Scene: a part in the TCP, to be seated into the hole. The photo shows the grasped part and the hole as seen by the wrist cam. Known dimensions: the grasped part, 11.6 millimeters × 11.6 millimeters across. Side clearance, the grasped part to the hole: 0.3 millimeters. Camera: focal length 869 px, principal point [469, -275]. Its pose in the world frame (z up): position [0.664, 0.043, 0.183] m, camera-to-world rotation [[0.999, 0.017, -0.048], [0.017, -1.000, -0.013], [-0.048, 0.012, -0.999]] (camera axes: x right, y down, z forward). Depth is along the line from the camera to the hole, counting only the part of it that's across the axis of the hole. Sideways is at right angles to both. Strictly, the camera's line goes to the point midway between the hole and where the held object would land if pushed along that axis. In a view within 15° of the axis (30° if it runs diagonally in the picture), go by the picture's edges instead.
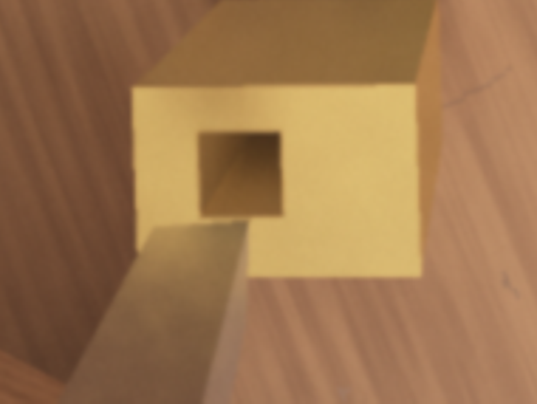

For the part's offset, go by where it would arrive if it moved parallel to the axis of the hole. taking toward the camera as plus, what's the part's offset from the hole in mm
-3.1 mm
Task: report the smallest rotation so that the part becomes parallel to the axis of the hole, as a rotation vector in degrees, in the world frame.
[12, -11, 0]
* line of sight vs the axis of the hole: 32°
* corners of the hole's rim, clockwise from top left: [196, 132], [280, 132], [283, 216], [199, 216]
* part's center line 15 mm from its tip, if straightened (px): [149, 364]
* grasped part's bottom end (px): [199, 274]
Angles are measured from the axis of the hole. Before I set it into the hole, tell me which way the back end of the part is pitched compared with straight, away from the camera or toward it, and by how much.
Toward the camera by 16°
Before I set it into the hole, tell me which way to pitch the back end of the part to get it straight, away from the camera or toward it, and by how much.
Away from the camera by 16°
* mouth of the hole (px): [239, 174]
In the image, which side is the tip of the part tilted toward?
Left
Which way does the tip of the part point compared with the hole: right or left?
Left
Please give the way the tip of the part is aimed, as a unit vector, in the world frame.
[-0.20, -0.21, -0.96]
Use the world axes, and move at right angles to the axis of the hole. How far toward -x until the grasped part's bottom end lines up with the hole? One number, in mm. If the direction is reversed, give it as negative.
0.2
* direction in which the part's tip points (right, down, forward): [-0.15, 0.20, 0.97]
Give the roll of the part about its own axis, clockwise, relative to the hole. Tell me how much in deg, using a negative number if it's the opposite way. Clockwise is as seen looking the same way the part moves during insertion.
2
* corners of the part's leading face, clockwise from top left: [153, 226], [249, 219], [246, 322], [148, 330]
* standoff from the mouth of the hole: 16.4 mm
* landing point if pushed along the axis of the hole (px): [240, 200]
